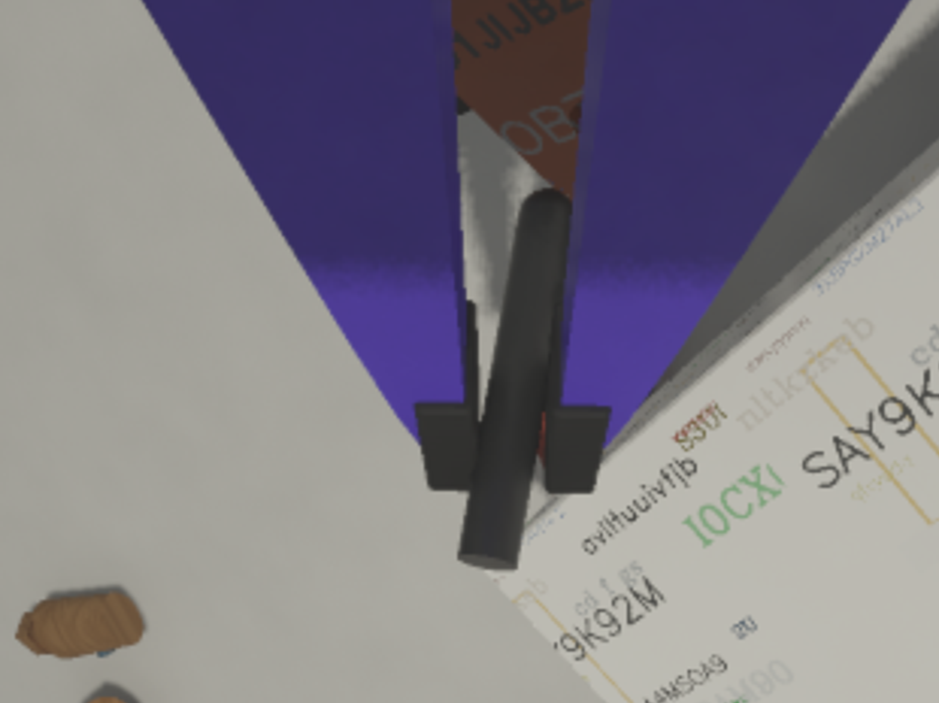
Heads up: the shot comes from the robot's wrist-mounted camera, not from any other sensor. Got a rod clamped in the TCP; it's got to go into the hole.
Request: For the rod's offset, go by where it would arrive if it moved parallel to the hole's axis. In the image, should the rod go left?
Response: No
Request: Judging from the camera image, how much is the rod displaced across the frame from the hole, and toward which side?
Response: 4.1 mm toward the left
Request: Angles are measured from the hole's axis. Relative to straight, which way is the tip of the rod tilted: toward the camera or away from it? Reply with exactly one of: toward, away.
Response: toward
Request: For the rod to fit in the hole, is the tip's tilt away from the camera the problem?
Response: No
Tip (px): [551, 193]
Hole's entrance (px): [602, 122]
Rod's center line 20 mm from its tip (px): [523, 355]
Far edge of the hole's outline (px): [597, 143]
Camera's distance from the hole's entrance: 15.3 cm
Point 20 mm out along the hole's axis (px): [572, 272]
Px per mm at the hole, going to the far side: 5.8
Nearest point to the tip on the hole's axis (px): [586, 200]
